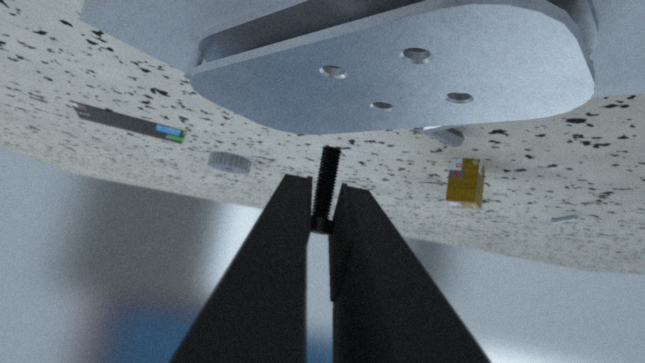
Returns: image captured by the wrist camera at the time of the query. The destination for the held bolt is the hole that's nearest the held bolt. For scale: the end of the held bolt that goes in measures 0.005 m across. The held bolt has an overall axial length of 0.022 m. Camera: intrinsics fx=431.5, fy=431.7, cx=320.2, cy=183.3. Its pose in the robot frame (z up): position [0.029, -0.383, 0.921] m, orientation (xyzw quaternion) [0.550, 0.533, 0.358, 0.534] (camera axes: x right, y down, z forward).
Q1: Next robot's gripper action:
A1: Move the held bolt 0.33 cm to the left and 0.49 cm away from the viewer. Then guide it straight in.
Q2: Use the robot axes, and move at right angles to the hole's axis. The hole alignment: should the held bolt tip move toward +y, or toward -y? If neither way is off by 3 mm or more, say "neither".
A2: -y
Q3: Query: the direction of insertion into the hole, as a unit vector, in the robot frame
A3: [0.00, 0.00, -1.00]
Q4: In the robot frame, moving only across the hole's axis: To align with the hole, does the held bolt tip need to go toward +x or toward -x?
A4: +x
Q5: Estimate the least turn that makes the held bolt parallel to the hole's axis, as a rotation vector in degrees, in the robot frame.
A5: [0, 0, 0]
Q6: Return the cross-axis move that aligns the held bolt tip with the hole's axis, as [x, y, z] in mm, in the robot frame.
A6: [4.1, -4.2, 0.0]
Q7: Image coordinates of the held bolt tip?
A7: (332, 149)
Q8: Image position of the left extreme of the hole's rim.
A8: (322, 70)
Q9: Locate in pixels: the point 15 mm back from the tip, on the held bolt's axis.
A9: (321, 206)
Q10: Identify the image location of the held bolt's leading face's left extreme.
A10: (322, 147)
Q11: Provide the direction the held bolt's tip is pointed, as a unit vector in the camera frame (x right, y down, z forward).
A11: [0.18, -0.97, 0.17]
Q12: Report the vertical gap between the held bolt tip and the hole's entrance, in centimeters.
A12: 2.28 cm
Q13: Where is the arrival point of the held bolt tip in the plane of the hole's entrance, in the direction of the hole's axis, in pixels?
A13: (346, 66)
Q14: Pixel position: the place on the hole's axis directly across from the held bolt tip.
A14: (319, 151)
